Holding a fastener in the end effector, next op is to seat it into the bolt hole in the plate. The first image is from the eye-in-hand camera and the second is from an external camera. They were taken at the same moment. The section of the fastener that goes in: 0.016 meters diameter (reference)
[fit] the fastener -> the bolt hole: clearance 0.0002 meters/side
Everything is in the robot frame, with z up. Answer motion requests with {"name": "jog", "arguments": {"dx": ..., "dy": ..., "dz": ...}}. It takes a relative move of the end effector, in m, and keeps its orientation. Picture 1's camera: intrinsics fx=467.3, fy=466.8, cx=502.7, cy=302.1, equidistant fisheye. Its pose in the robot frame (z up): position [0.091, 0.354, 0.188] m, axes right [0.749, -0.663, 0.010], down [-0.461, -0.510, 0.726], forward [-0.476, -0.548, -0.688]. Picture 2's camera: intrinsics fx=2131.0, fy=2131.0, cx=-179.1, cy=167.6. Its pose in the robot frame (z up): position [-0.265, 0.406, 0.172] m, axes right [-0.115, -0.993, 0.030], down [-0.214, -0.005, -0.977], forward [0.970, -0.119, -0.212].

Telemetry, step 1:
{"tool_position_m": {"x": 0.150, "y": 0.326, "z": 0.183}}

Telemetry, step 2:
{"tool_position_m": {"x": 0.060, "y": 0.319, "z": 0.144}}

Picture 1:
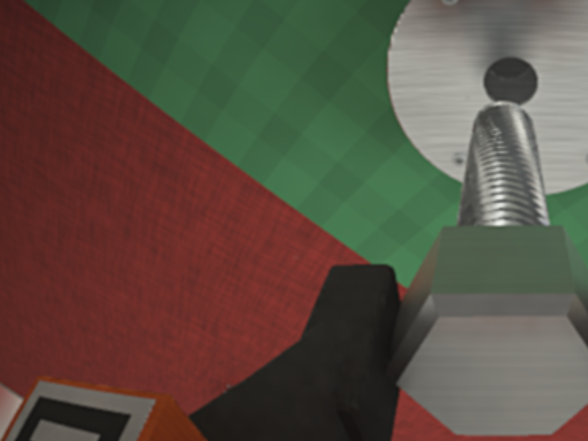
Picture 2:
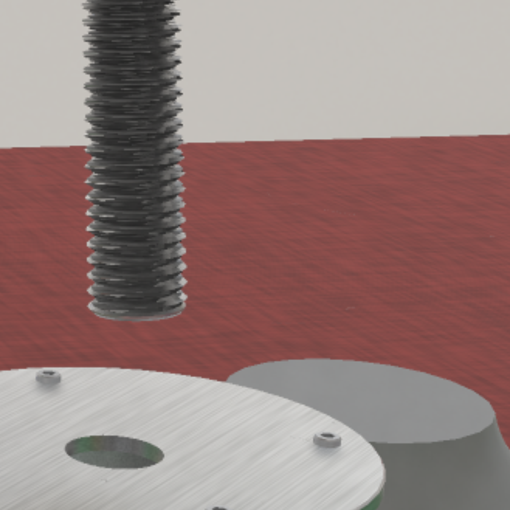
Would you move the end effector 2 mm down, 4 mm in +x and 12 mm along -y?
{"name": "jog", "arguments": {"dx": 0.004, "dy": -0.012, "dz": -0.002}}

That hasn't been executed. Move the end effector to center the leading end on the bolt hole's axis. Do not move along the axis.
{"name": "jog", "arguments": {"dx": 0.004, "dy": 0.001, "dz": 0.000}}
